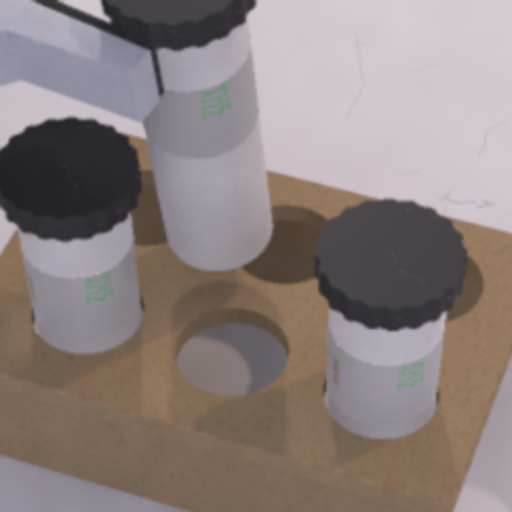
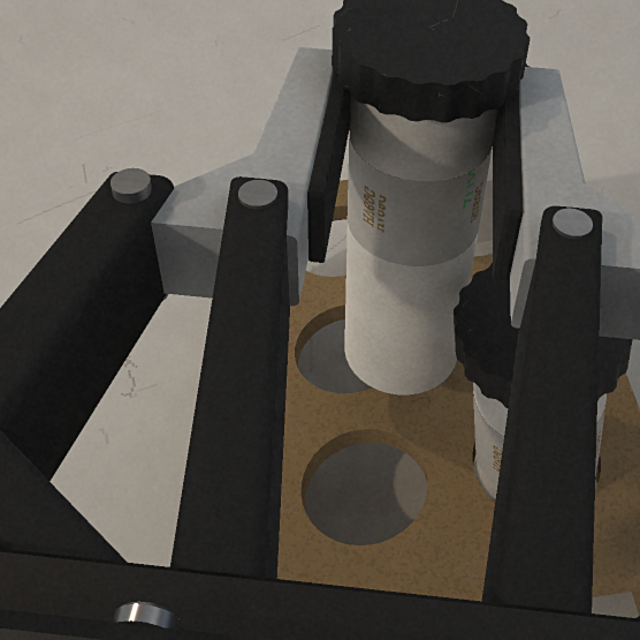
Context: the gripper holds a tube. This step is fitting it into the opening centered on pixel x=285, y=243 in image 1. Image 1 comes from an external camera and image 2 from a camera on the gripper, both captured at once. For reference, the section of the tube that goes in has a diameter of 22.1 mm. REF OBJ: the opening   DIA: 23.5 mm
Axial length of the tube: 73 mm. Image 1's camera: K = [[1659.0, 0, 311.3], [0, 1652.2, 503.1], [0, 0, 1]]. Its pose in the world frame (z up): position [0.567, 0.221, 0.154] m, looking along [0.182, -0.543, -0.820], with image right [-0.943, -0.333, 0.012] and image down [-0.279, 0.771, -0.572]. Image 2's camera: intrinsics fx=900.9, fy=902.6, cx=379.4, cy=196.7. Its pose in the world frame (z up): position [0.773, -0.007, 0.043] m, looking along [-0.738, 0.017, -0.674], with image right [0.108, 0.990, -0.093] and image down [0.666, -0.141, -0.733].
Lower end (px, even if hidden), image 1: (220,230)
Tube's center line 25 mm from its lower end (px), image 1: (206,152)
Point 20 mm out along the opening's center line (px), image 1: (285,175)
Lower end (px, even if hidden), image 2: (401,350)
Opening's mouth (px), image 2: (349,346)
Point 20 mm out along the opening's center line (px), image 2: (337,283)
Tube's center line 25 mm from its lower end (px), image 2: (409,262)
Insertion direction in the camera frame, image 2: [0.09, 0.73, 0.67]
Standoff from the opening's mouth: 10.2 mm
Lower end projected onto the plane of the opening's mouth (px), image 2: (404,381)
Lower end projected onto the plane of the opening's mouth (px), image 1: (221,264)

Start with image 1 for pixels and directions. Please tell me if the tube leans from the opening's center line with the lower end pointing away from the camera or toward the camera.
Away

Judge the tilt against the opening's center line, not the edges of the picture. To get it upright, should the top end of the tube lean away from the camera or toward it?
away

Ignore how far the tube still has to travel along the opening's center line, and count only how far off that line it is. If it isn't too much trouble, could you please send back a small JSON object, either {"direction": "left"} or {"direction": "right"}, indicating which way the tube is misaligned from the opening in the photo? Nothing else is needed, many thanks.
{"direction": "left"}

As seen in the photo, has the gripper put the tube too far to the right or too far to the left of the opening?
It has put it too far to the left.

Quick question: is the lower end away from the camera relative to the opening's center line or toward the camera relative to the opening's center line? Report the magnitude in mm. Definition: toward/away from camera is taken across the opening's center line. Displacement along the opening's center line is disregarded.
Toward, 5.7 mm

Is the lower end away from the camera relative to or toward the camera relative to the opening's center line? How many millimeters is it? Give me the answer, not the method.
Toward, 5.7 mm
